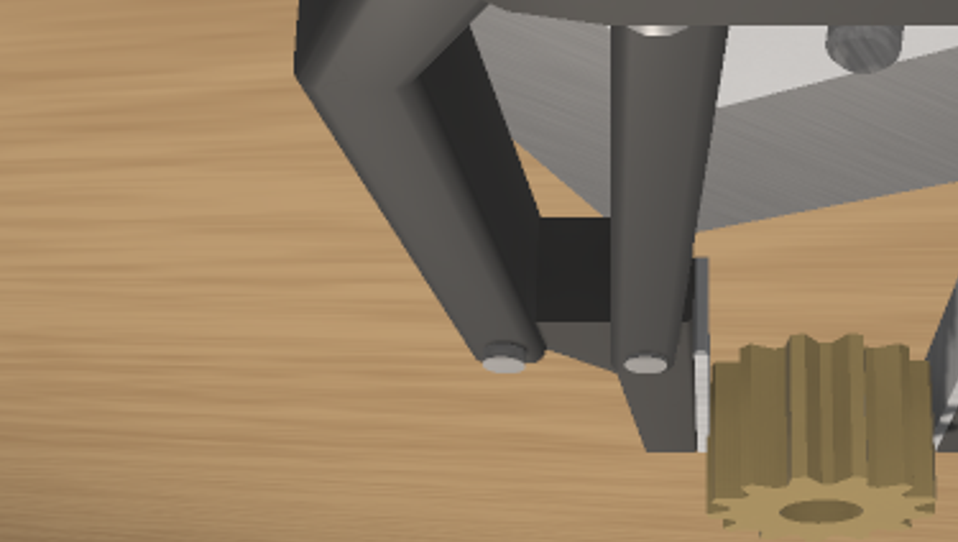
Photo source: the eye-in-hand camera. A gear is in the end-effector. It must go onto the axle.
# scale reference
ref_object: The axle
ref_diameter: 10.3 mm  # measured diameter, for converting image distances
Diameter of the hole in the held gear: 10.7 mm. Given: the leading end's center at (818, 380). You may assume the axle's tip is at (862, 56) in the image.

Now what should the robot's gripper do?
Tilt the gear's back end 8° to the left, pivoting on its leading end. Move the gear 4.7 mm toward the viewer. Then push it straight on.
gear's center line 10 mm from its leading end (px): (820, 452)
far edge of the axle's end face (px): (859, 73)
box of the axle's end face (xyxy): [834, 37, 890, 74]
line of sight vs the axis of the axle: 53°
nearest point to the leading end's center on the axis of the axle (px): (823, 365)
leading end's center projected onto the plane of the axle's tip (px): (856, 77)
